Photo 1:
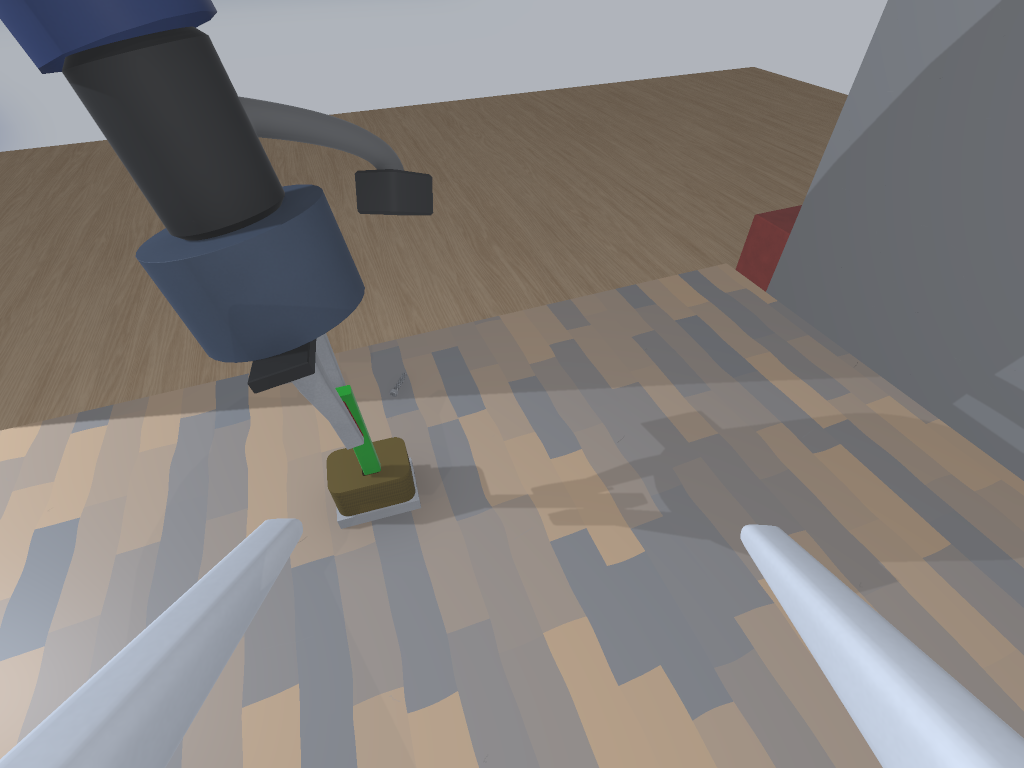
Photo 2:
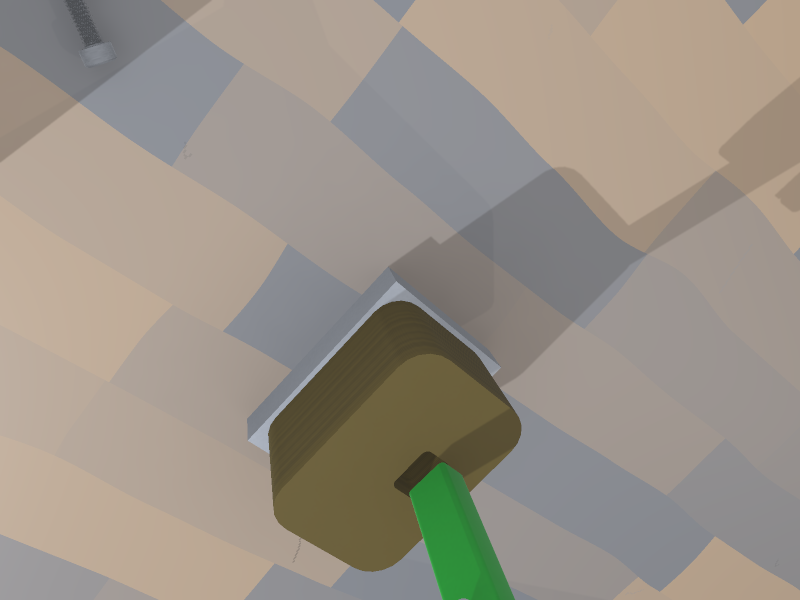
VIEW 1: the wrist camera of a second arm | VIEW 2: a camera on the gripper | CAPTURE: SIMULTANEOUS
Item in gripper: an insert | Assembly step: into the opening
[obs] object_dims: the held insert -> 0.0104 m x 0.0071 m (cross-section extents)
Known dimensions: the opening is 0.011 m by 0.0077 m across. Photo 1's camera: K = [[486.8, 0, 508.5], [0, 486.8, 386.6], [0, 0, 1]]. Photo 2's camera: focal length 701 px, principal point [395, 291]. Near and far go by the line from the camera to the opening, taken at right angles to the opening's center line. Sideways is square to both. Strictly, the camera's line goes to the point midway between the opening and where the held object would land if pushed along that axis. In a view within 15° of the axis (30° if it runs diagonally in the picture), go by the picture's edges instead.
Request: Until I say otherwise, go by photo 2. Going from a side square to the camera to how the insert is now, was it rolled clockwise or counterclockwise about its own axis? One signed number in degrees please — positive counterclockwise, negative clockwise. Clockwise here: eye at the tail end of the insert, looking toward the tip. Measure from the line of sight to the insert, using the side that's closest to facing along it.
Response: 29
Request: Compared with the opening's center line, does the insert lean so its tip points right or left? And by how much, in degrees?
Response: 1° right
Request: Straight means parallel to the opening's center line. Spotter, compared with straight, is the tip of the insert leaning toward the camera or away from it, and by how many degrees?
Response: Toward the camera, 2°
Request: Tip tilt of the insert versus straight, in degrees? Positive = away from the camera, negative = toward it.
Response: -2°
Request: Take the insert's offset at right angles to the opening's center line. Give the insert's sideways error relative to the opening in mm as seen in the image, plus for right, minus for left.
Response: +2 mm
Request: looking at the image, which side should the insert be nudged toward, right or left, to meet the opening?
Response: left
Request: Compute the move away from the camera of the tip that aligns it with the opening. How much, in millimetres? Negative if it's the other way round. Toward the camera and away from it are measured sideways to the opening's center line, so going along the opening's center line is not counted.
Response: -1
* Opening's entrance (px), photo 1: [370, 469]
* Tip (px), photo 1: [372, 468]
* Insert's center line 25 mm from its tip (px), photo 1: [362, 443]
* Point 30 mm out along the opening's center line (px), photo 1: [360, 438]
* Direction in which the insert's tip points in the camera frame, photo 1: [0.04, 0.70, 0.71]
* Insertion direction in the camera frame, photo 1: [0.01, 0.72, 0.70]
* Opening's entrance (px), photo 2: [421, 475]
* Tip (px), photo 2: [436, 485]
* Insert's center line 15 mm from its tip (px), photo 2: [455, 537]
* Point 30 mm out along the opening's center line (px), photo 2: [463, 584]
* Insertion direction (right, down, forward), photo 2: [-0.20, -0.38, 0.90]
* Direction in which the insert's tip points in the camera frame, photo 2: [-0.19, -0.41, 0.89]
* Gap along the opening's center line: 3 mm
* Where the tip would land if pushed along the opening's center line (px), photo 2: [432, 476]
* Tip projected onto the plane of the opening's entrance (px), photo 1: [373, 471]
